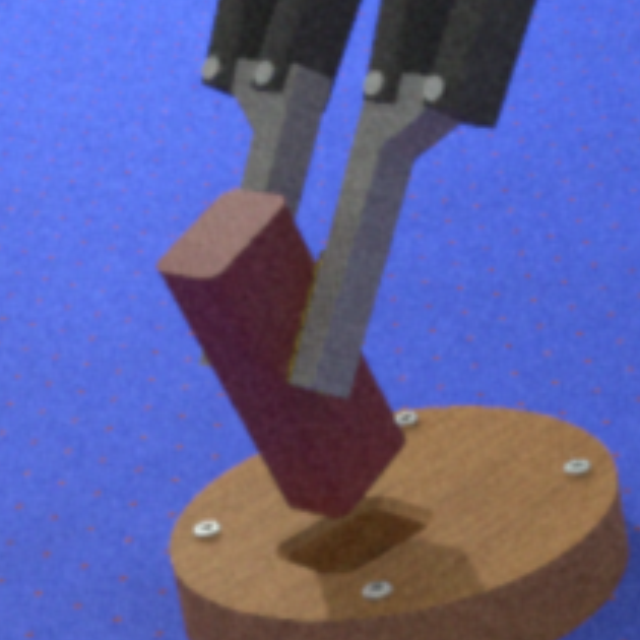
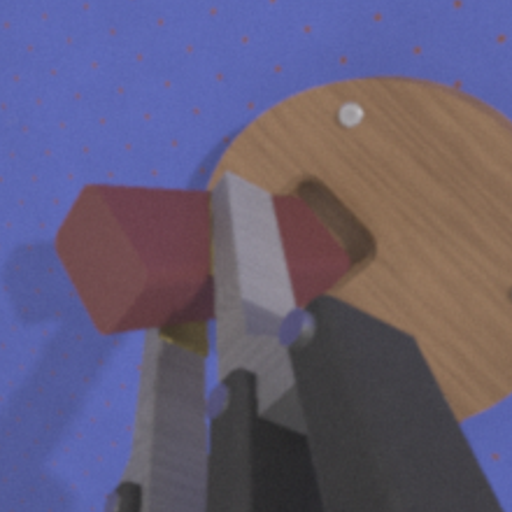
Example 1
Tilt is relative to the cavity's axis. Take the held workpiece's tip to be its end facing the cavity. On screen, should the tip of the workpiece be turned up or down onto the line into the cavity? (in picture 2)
up
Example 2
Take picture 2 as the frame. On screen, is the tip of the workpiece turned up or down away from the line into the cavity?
down
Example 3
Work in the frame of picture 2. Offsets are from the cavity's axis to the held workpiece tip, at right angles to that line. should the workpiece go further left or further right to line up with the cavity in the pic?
further left
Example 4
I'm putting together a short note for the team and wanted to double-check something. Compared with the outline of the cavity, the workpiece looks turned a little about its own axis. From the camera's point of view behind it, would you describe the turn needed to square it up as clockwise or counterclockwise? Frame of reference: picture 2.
Clockwise
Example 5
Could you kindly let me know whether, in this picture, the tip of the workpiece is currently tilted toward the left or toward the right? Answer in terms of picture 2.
The tip is tilted toward the right.
